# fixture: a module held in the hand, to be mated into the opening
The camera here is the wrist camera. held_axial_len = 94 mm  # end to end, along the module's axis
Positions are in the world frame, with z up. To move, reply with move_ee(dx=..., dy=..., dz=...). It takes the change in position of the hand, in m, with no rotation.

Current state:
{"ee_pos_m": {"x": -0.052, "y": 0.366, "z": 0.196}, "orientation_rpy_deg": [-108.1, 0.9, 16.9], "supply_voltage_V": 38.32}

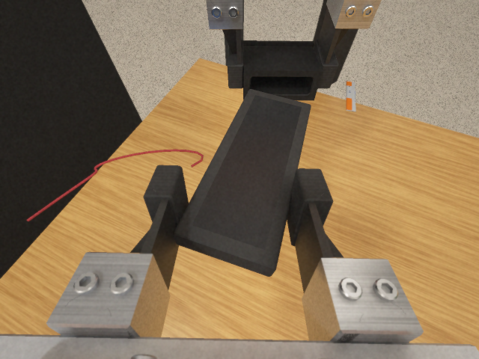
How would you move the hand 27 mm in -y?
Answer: move_ee(dx=0.000, dy=-0.027, dz=0.000)
